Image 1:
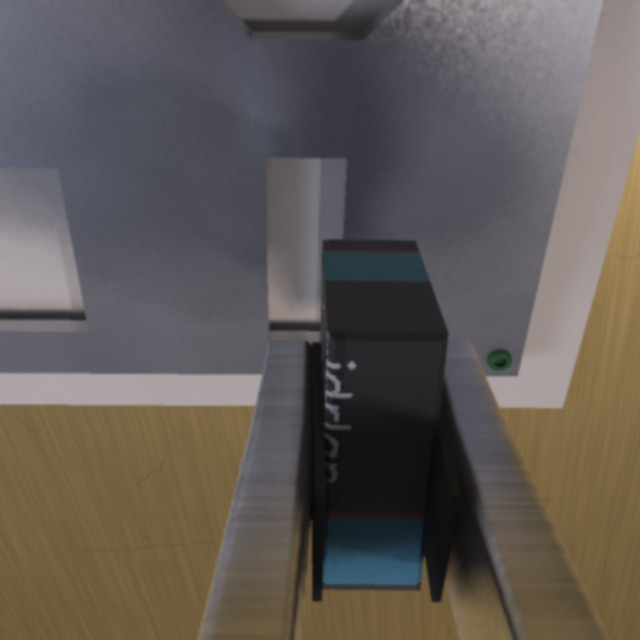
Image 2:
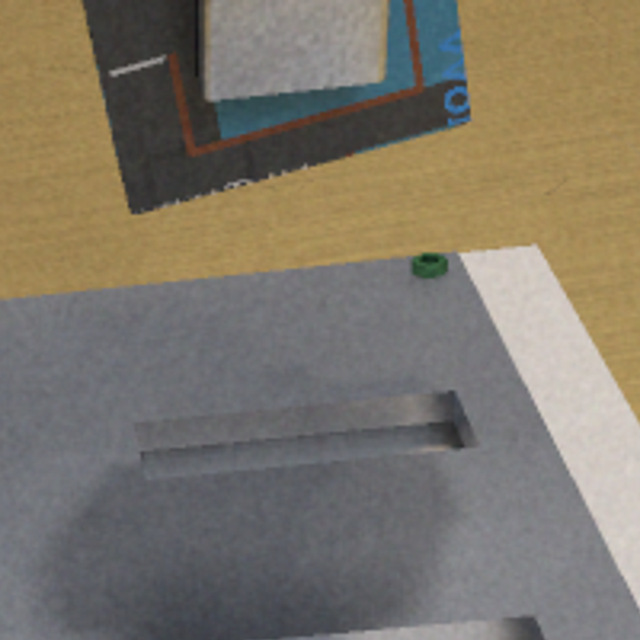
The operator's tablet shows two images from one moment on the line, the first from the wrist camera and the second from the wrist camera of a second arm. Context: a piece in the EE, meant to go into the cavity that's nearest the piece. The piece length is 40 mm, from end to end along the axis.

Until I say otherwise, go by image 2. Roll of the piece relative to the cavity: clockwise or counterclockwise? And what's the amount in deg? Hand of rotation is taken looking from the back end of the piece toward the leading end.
0.0 deg
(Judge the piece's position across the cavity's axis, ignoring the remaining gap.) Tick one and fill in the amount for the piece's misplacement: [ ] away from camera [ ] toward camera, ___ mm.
Away from camera, 10 mm
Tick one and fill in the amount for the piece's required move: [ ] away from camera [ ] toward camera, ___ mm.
Toward camera, 10 mm
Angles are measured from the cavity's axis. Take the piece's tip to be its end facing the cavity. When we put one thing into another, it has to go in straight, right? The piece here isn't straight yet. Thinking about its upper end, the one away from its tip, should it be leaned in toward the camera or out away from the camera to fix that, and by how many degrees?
Out away from the camera, 2.1 degrees.
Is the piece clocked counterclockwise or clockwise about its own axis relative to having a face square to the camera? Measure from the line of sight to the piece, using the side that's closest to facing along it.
counterclockwise
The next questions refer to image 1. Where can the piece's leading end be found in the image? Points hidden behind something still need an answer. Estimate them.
[362, 355]
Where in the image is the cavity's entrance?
[304, 257]
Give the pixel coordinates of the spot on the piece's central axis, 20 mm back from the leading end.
[369, 408]
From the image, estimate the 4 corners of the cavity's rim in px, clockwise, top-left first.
[265, 157], [346, 158], [338, 342], [268, 342]
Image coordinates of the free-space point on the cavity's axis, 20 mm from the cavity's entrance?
[305, 307]
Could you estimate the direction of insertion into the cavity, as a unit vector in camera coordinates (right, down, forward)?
[0.00, -0.65, 0.76]
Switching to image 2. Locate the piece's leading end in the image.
[290, 149]
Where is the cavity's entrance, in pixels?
[302, 434]
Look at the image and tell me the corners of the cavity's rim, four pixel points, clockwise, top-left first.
[133, 422], [454, 390], [480, 446], [146, 479]
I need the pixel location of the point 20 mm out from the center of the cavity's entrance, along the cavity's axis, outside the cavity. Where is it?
[305, 302]
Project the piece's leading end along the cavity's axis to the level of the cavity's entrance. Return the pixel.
[286, 399]
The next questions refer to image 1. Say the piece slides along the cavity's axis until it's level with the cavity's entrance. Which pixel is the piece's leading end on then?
[352, 255]
